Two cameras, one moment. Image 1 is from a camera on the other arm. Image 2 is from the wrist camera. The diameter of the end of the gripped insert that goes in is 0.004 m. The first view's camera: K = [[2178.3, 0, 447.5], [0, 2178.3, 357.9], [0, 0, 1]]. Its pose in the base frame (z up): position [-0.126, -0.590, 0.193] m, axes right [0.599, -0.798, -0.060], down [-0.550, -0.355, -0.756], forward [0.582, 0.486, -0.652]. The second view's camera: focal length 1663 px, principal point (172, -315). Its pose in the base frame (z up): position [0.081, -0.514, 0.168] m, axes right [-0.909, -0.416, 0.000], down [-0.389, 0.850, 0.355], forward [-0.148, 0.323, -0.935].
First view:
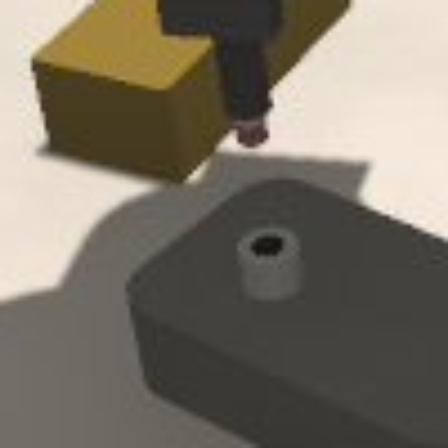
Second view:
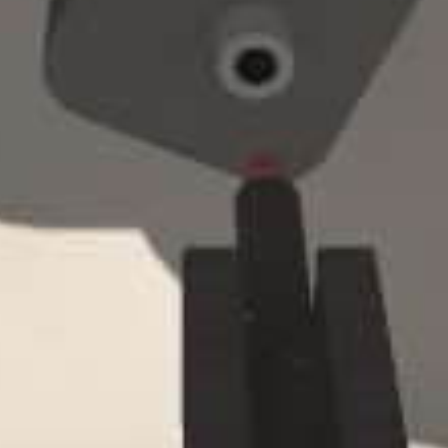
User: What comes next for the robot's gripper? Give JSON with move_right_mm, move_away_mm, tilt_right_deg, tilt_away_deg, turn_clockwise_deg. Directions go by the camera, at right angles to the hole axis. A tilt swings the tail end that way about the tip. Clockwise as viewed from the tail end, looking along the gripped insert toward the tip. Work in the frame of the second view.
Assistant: {"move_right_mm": 0.0, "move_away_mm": 0.0, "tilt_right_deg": 0, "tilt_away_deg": 0, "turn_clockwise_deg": 0}
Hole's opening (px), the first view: (268, 245)
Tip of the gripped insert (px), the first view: (252, 138)
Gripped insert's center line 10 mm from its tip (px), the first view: (242, 71)
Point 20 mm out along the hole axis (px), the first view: (249, 118)
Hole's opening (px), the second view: (256, 66)
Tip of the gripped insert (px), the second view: (264, 168)
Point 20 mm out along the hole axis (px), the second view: (266, 190)
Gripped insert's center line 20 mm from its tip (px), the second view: (277, 320)
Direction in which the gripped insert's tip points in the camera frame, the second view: [0.00, -0.35, 0.93]
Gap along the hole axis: 17 mm
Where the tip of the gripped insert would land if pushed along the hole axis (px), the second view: (256, 66)
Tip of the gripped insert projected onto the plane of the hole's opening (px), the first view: (268, 245)
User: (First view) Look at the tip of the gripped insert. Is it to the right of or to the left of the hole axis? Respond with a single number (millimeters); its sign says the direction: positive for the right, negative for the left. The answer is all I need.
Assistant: 0
